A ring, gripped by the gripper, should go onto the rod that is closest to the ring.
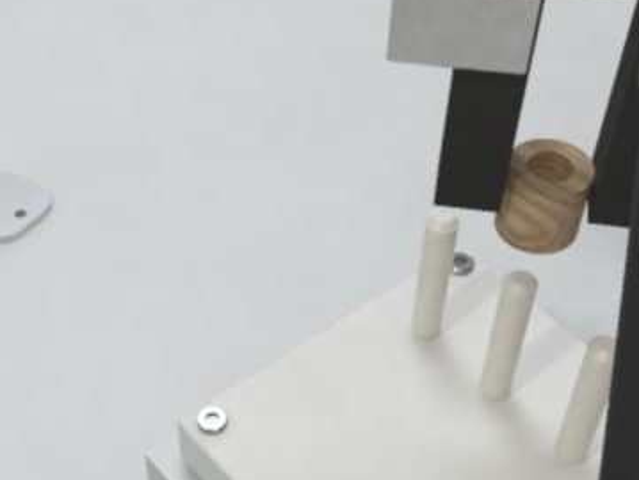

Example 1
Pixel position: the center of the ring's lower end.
[535, 226]

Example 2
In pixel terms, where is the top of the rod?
[521, 277]

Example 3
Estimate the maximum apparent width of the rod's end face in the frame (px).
21 px

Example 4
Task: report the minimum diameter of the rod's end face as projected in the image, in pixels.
14 px

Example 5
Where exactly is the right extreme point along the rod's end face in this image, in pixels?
[531, 279]

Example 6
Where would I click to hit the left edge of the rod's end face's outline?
[511, 275]

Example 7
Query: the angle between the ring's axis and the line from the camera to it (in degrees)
47°

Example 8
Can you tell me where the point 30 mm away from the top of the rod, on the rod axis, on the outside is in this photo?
[550, 163]

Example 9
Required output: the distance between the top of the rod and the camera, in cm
24.2 cm

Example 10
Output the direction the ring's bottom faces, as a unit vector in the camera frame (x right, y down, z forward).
[0.02, 0.64, 0.77]

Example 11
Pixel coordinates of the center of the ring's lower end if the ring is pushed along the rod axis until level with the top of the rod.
[525, 266]

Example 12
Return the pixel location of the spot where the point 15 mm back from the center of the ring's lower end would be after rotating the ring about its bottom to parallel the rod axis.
[550, 167]

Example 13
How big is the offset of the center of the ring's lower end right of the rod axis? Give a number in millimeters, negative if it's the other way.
0.2

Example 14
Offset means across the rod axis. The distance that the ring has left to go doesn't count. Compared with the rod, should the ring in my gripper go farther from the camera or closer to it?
It should go closer to the camera.

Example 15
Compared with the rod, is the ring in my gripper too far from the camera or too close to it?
It's too far from the camera.

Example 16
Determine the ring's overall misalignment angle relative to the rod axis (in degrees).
0°
